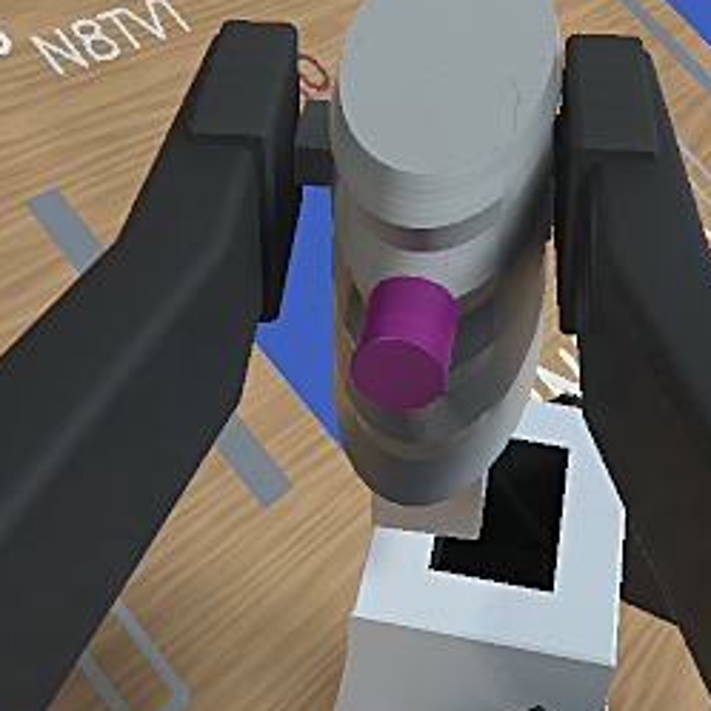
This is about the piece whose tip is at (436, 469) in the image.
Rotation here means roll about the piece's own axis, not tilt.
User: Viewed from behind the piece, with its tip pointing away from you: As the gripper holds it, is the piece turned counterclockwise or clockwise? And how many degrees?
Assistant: Clockwise, 6°
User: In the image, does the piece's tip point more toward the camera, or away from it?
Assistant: Away
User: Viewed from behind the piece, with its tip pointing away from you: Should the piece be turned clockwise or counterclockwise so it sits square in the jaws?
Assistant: Counterclockwise
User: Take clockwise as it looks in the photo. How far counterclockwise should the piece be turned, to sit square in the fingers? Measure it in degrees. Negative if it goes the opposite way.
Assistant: +6
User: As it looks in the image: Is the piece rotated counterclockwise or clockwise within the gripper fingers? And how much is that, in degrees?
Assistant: Clockwise, 6°
